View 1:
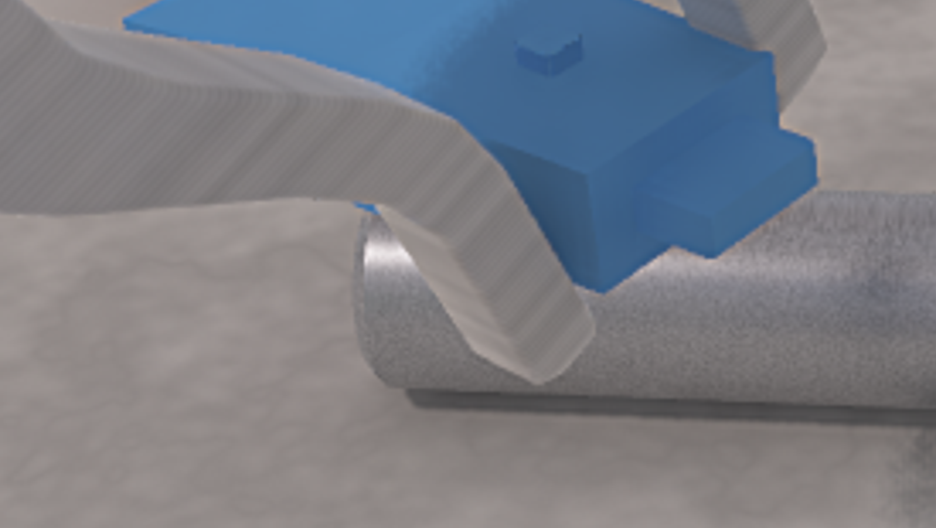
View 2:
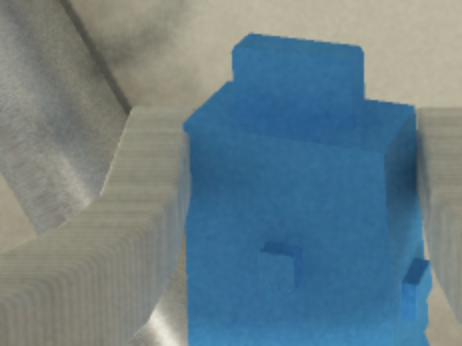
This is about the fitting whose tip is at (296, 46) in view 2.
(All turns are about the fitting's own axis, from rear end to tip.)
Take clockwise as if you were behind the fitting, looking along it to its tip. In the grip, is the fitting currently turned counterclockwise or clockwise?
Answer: counterclockwise
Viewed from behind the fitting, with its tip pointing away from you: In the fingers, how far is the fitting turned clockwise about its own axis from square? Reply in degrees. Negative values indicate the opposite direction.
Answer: -21.7
